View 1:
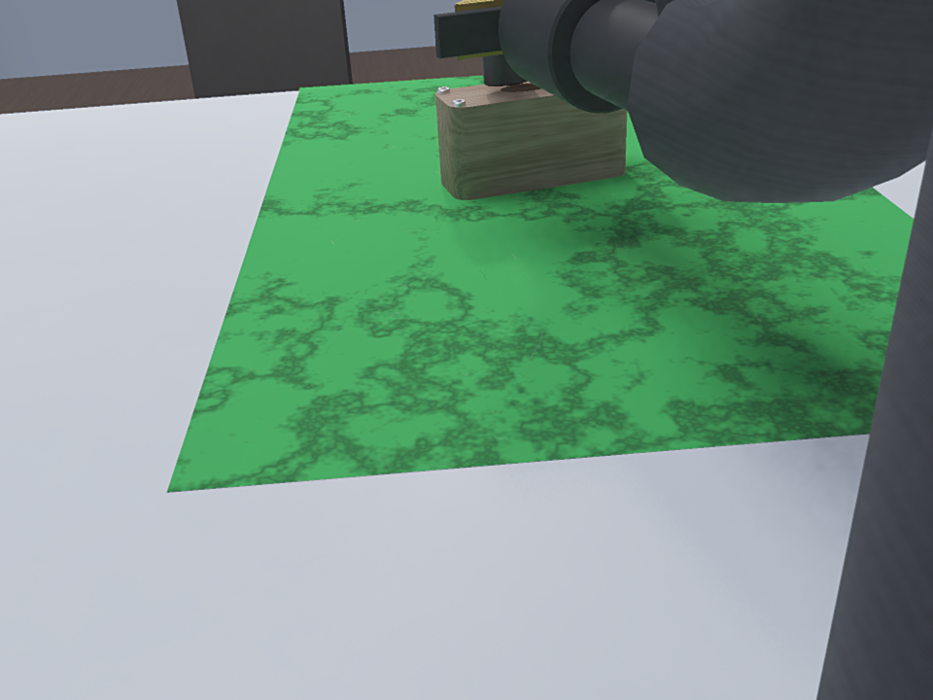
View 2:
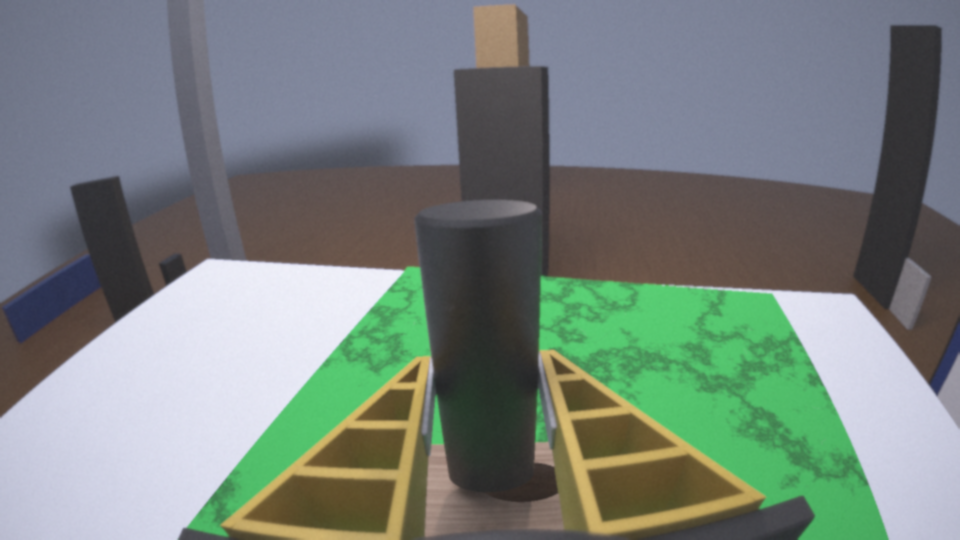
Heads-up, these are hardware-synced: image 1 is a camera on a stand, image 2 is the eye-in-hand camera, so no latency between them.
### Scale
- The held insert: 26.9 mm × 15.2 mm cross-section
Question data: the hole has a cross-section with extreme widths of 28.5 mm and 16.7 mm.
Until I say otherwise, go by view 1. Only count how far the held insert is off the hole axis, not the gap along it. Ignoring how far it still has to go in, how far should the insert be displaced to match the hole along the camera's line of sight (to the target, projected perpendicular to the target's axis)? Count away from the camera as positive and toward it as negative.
+3 mm
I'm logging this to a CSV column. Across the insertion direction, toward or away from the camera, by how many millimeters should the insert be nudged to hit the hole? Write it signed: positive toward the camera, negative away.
-3
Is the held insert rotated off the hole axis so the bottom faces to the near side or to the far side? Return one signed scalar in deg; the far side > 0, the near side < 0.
0
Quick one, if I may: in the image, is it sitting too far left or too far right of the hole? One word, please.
left
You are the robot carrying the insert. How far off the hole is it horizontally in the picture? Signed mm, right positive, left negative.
-10 mm
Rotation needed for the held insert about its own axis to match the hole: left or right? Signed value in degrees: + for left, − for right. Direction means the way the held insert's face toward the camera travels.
+3
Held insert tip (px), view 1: (507, 82)
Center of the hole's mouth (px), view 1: (525, 87)
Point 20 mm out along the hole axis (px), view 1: (524, 49)
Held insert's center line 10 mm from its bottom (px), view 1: (506, 63)
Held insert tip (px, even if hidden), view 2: (491, 475)
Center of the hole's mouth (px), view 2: (523, 481)
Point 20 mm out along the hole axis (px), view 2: (524, 441)
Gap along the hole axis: 4 mm
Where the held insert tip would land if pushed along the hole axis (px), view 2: (491, 482)
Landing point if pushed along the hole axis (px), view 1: (507, 89)
